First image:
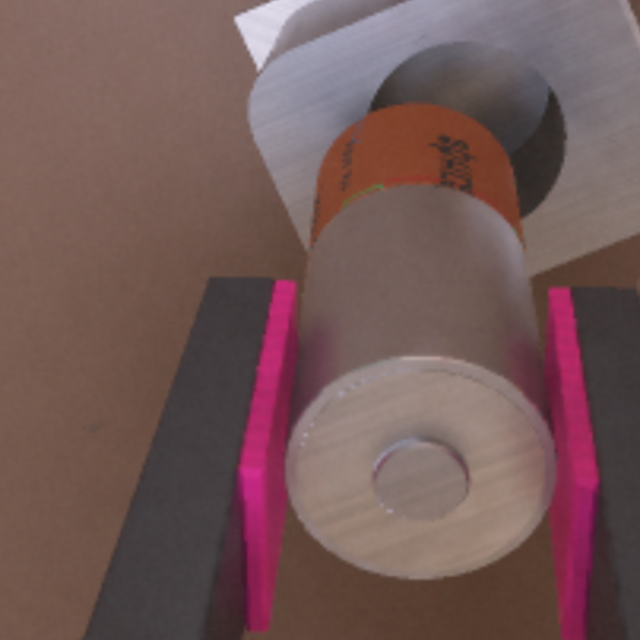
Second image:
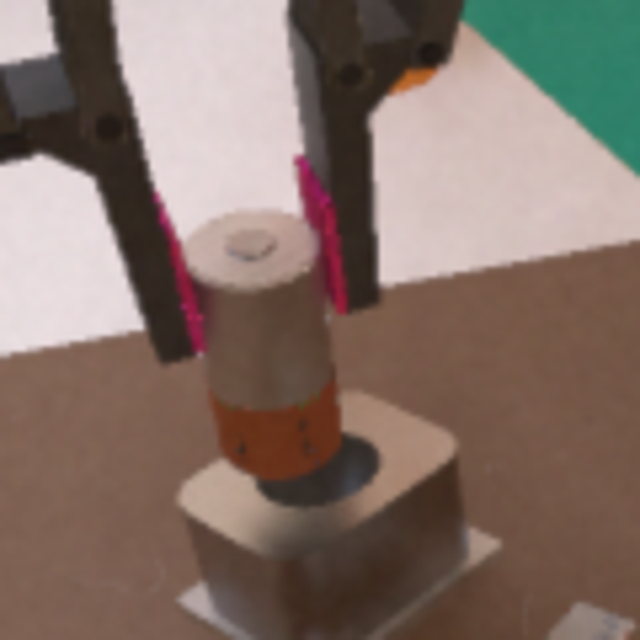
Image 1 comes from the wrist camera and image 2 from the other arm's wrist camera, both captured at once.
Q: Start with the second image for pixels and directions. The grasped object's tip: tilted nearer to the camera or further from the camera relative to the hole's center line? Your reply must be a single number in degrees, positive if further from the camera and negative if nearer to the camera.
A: 10
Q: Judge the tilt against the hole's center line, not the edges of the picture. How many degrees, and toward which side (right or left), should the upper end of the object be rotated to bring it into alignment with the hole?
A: 3° to the left
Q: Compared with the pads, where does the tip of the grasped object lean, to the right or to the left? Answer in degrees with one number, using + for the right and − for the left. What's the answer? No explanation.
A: -2
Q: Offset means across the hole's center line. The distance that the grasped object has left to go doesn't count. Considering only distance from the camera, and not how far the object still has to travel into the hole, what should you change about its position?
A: Move it farther from the camera
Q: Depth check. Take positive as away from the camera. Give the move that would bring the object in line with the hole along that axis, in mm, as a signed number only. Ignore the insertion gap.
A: +4
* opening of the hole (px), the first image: (465,140)
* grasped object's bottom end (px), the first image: (415,191)
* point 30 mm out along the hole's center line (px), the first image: (470,224)
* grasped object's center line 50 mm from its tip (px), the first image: (421,474)
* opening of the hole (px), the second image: (318,468)
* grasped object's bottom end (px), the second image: (281,437)
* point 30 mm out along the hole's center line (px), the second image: (293,354)
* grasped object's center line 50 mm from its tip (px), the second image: (251,246)
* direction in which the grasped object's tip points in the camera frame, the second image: [-0.04, 0.73, 0.68]
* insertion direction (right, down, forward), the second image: [0.06, 0.82, 0.57]
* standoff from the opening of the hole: 13 mm
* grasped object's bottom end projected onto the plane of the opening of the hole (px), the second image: (292,484)
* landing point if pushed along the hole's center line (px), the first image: (417,158)
